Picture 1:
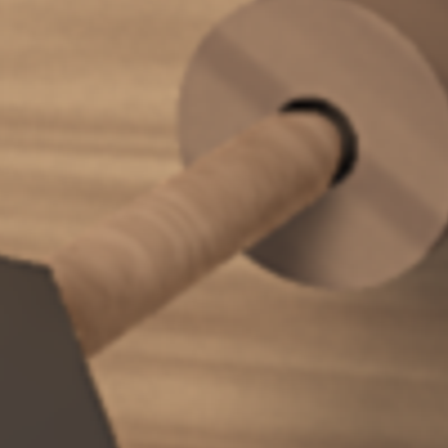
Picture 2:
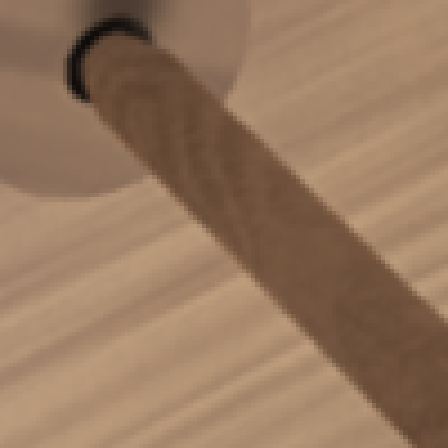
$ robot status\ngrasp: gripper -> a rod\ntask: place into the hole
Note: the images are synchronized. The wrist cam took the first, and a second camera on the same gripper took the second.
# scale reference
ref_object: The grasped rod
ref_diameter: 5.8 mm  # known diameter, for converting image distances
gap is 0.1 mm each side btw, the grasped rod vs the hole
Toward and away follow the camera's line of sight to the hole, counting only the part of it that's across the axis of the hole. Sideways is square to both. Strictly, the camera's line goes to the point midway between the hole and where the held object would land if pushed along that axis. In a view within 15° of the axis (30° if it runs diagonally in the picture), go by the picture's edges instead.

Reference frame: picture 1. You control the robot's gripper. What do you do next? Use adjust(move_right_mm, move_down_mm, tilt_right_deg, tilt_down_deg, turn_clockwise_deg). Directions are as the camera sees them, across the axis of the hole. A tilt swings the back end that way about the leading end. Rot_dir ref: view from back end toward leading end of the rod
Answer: adjust(0.0, 0.0, 0, 0, 0)
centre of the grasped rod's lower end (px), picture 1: (313, 143)
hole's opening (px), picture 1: (314, 142)
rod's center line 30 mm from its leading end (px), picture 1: (77, 300)
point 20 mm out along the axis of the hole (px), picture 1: (166, 242)
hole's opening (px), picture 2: (109, 60)
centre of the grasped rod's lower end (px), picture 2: (111, 62)
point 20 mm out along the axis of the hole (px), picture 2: (280, 233)
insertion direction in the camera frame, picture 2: [-0.58, -0.47, 0.67]
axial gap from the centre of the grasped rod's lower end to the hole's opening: 0 mm
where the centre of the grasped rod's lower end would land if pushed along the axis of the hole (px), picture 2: (110, 60)
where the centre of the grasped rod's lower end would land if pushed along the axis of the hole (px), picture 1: (314, 142)

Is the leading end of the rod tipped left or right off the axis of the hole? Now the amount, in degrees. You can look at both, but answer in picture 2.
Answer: 0°
